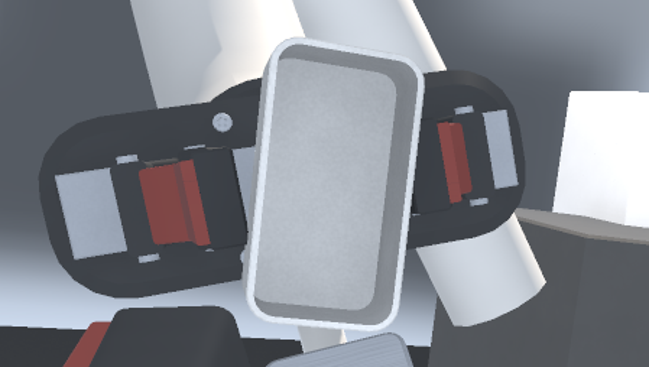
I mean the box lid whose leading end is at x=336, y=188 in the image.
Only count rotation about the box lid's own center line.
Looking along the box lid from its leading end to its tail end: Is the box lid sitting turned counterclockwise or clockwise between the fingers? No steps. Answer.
clockwise

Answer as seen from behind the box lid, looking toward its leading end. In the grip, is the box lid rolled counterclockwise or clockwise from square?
counterclockwise
